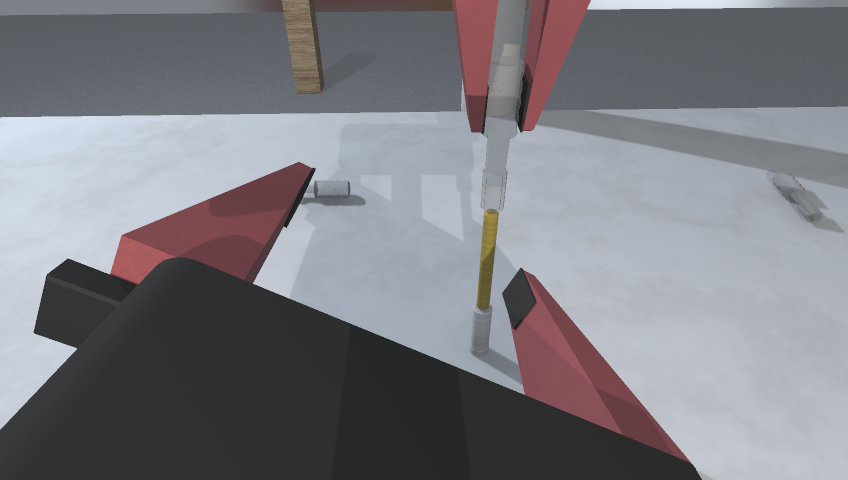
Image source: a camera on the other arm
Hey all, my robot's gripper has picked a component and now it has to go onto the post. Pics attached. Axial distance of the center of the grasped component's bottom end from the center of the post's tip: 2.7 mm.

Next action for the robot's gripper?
It's lined up and straight, so slide it straight on.
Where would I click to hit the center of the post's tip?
(491, 211)
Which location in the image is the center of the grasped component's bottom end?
(492, 206)
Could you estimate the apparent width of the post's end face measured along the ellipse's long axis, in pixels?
10 px
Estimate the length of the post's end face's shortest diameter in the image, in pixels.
5 px
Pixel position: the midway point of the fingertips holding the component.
(499, 125)
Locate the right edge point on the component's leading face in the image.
(503, 207)
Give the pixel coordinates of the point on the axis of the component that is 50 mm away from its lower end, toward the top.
(501, 108)
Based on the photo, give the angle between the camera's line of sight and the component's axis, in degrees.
58°
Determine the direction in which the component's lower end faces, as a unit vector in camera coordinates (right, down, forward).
[0.01, 0.81, 0.59]
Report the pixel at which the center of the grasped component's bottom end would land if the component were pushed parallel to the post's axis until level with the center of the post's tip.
(491, 211)
